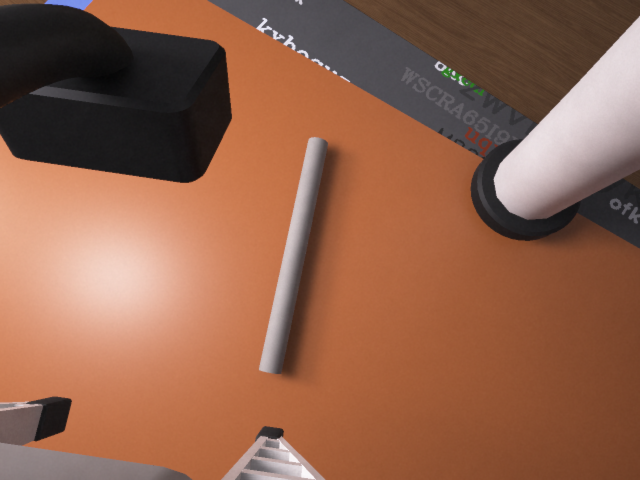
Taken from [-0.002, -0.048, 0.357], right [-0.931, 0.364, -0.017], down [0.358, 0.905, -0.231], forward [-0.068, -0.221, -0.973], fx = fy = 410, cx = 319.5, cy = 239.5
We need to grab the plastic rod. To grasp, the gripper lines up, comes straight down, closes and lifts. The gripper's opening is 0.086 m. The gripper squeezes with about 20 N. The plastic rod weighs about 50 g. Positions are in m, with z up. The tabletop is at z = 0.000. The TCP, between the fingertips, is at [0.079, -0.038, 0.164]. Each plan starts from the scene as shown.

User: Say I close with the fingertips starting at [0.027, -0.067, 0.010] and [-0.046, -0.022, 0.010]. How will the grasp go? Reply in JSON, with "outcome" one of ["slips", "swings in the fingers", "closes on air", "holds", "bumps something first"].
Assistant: {"outcome": "bumps something first"}

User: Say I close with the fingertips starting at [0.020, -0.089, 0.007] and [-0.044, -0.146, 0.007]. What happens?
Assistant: A finger hits the plastic rod on the way in.

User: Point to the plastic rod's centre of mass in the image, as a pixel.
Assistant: [295, 249]

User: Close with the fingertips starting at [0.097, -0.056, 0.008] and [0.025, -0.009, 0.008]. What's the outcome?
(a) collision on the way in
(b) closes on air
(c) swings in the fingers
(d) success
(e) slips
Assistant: b

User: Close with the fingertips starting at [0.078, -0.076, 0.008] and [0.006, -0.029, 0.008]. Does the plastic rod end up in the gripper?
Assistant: Yes.

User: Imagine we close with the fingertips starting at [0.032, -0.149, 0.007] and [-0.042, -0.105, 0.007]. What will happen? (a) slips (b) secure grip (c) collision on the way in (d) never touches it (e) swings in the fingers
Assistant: b
